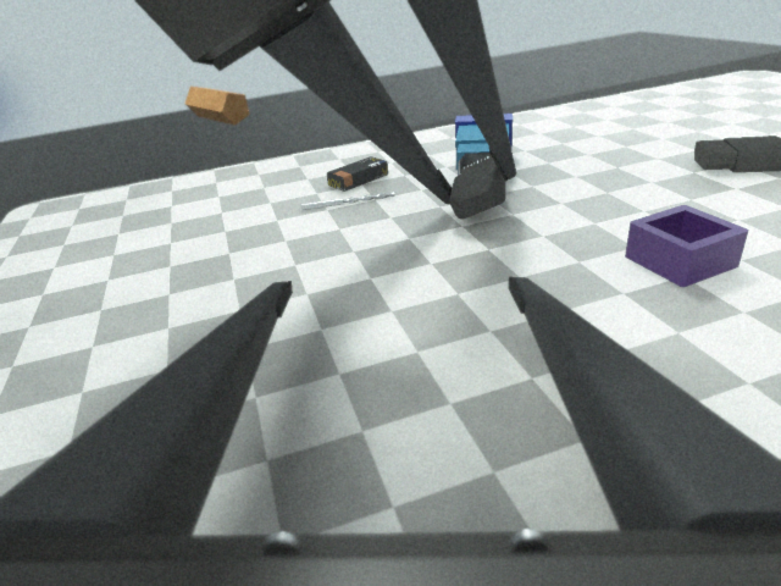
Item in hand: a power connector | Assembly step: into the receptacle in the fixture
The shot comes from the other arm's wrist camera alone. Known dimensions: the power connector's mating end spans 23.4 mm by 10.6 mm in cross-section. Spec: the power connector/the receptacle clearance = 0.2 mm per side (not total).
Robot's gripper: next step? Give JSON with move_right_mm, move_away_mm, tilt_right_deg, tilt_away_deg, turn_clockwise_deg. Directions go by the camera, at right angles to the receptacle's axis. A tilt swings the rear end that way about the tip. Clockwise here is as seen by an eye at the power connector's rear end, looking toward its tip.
{"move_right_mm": -0.1, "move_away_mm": 0.0, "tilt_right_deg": 0, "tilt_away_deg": -1, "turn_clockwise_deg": 23}
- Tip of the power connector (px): (480, 169)
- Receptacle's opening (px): (480, 163)
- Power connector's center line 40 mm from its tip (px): (477, 198)
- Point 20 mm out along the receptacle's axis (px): (479, 176)
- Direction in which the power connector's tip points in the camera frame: [0.17, -0.54, 0.82]
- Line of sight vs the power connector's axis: 20°
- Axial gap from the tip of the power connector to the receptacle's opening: 10 mm
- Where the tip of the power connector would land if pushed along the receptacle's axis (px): (480, 163)
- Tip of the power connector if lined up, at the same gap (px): (480, 169)
